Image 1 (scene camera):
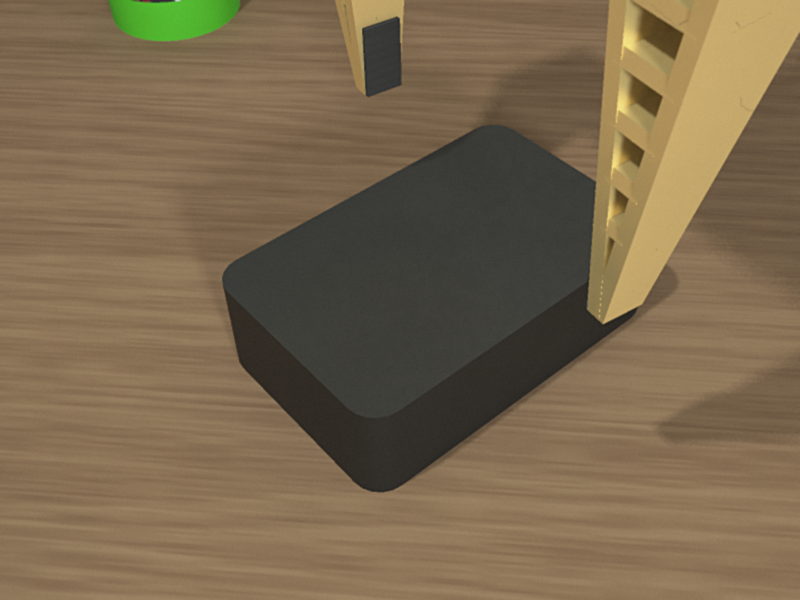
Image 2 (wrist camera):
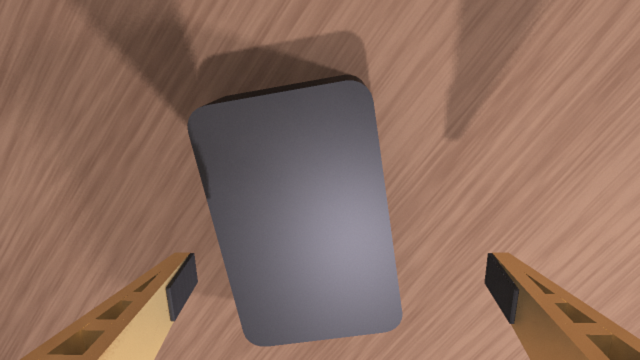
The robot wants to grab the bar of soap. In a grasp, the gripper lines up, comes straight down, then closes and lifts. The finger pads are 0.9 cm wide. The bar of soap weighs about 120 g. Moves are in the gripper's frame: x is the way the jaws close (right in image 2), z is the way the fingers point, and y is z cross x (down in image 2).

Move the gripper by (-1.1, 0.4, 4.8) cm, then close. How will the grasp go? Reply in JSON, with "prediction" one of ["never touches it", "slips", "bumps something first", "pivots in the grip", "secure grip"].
{"prediction": "secure grip"}

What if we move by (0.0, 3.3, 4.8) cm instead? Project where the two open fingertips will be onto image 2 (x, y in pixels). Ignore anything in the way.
(243, 278) and (436, 279)

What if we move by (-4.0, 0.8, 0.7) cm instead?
(77, 277) and (338, 278)

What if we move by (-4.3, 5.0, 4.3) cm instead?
(142, 321) and (331, 322)

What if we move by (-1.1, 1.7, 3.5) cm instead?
(203, 260) and (418, 260)

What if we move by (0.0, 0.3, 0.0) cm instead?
(197, 277) and (484, 278)

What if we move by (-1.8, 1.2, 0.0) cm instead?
(141, 304) and (417, 306)

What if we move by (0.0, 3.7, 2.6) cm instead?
(230, 321) and (450, 323)
